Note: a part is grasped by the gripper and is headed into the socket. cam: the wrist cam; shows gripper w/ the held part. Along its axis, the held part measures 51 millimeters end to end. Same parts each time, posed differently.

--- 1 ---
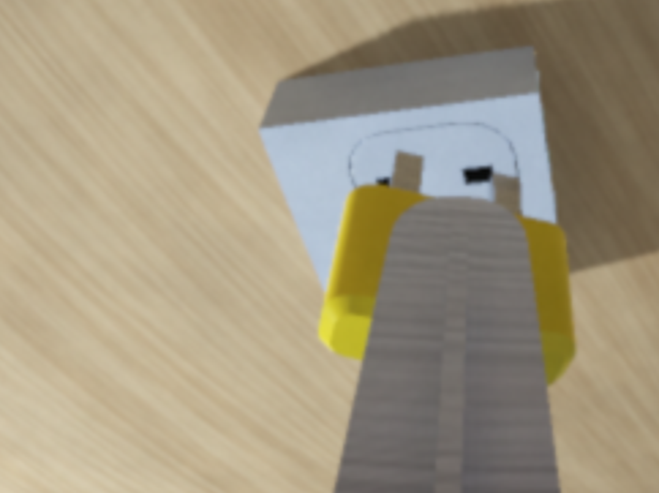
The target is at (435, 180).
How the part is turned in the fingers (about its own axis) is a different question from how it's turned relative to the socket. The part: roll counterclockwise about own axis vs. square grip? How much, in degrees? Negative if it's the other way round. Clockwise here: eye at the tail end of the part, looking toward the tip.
-13
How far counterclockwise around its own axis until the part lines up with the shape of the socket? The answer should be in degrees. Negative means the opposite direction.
25
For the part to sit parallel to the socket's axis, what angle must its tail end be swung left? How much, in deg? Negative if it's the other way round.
0
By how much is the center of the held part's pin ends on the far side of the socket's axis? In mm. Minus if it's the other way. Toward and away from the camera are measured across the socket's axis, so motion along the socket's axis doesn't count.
-16.0
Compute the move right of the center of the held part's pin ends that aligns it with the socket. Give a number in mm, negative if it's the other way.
-4.9
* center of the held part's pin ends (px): (456, 169)
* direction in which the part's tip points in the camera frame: [0.03, -0.56, 0.83]
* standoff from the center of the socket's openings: 14.8 mm

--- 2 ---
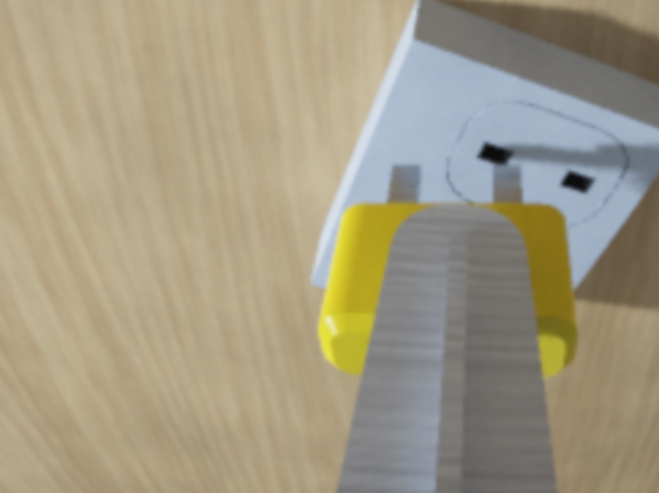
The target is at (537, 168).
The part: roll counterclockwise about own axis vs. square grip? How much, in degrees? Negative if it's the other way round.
3
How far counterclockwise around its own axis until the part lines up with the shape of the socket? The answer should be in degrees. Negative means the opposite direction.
-23
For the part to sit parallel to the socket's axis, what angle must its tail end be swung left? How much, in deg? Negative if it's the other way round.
0
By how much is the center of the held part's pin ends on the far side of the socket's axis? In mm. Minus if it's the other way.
-9.4
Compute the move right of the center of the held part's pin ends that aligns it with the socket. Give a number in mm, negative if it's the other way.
18.6
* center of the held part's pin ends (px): (456, 170)
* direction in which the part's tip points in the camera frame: [0.03, -0.56, 0.83]
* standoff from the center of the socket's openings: 11.6 mm
